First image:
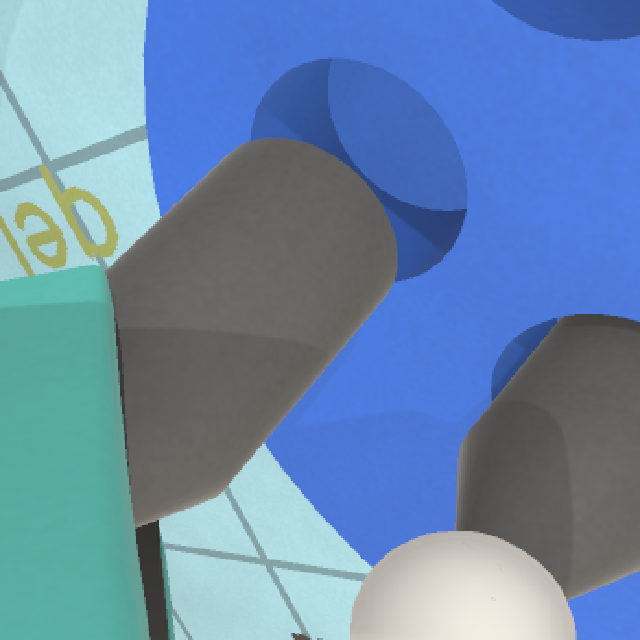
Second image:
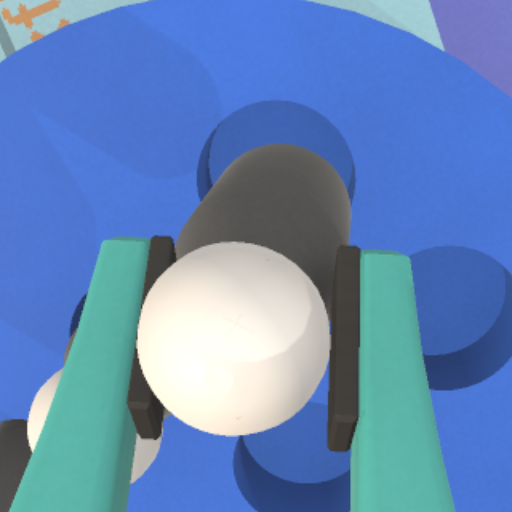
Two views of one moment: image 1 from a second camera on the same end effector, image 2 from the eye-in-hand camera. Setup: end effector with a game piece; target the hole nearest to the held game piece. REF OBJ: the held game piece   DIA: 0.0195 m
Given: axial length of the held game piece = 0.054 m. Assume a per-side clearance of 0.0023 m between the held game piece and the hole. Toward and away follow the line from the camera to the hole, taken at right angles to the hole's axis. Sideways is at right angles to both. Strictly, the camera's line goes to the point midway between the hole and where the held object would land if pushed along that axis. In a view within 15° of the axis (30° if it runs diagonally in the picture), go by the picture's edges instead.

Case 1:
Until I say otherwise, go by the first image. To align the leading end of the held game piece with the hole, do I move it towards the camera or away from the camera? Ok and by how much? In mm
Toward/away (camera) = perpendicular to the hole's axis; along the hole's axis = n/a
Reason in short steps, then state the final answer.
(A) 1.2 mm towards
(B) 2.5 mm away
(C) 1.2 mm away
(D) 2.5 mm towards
Leading end at [301, 231], hole at [350, 178]
Gap along the axis ≈ 11.9 mm
Pushed straight in, it lands at [370, 168]
Its miss has a component of 20.6 px towards the camera
Scale that way ≈ 8.18 px/mm
Offset = 20.6 / 8.18 = 2.5 mm
So: B
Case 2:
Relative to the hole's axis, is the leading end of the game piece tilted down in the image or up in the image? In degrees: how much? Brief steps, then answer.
Leading end at [301, 231]
20 mm back along its center line: [175, 365]
If it were straight, that would be at [167, 354]
The difference has a component of 13.5 px down in the image
At about 11.93 px/mm, that's 13.5 / 11.93 = 1.1 mm
Its tail end leans asin(1.1 / 20) = 3° that way, so its leading end points up in the image
So: Up, 3°
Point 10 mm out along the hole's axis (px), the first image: [294, 229]
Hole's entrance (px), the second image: [275, 181]
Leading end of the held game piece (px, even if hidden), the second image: [280, 212]
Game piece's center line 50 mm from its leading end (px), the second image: [225, 360]
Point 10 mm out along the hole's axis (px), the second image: [271, 194]
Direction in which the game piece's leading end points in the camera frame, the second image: [0.14, -0.34, 0.93]
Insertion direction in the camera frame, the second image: [0.09, -0.31, 0.95]
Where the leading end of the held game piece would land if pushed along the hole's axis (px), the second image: [284, 195]
